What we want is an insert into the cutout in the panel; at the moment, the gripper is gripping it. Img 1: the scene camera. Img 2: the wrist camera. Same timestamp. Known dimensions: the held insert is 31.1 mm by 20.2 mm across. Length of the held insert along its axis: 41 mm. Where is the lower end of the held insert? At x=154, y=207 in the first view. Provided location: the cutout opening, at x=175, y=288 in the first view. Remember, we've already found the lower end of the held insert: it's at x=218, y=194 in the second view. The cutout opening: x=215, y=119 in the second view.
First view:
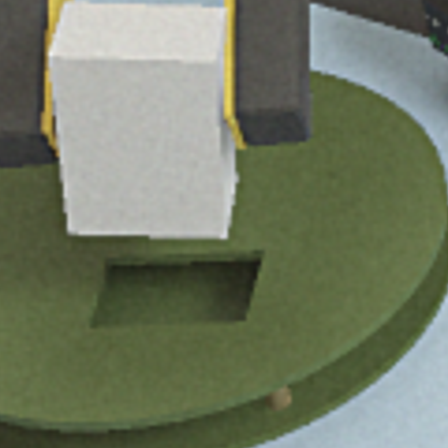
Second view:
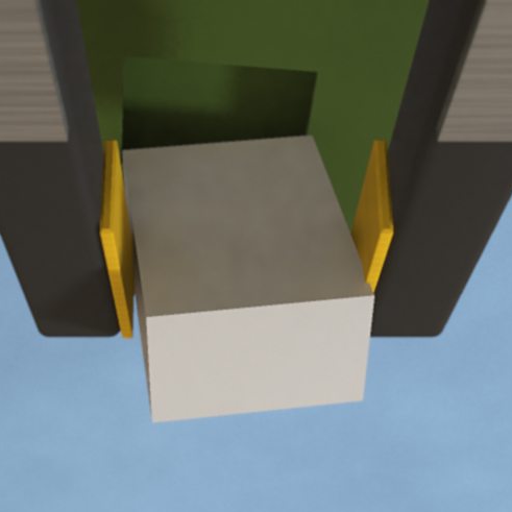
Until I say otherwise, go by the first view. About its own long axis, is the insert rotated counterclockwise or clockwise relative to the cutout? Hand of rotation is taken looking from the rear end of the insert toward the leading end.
Counterclockwise

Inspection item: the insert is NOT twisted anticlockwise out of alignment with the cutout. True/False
False

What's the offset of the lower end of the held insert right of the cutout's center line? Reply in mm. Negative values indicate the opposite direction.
+1

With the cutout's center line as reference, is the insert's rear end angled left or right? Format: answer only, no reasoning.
Right

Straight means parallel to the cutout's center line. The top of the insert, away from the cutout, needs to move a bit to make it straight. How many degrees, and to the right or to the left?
9° to the left

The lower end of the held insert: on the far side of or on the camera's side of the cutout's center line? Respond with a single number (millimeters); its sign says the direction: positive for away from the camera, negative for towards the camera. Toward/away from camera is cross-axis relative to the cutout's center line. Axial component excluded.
-1

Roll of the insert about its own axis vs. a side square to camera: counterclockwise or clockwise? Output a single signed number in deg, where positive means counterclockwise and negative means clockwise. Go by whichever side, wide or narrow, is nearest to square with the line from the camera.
-10
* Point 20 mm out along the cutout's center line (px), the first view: x=153, y=212
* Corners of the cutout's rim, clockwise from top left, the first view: x=107, y=257, x=264, y=250, x=245, y=321, x=82, y=328
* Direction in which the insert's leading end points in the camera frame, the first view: [-0.06, 0.78, 0.62]
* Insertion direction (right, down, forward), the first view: [0.09, 0.75, 0.65]
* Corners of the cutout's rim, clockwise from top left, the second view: x=123, y=56, x=317, y=71, x=300, y=178, x=119, y=164
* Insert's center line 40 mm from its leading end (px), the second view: x=258, y=355
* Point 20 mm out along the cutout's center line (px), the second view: x=214, y=185
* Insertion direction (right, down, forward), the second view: [0.01, -0.66, 0.75]
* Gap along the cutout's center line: 22 mm
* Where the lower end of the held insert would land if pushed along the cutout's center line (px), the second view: x=219, y=121
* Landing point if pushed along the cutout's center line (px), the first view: x=178, y=289

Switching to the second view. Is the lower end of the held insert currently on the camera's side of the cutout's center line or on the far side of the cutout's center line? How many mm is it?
0 mm
